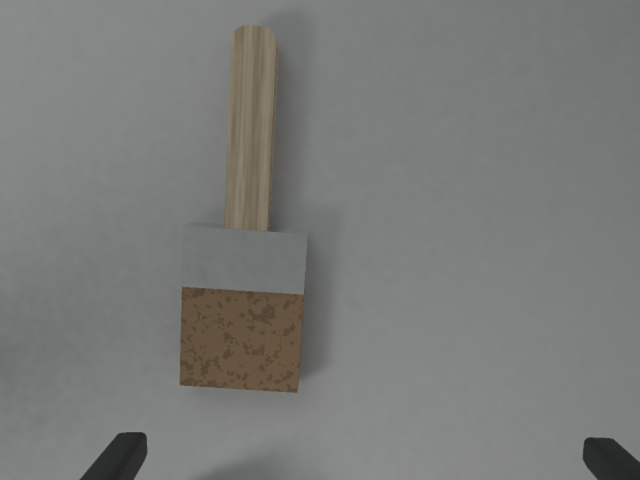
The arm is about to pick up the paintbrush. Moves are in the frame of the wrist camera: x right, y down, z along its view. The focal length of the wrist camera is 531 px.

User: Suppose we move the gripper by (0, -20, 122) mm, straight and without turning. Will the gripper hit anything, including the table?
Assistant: Yes

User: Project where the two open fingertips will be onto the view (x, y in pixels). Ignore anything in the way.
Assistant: (237, 293) and (448, 295)
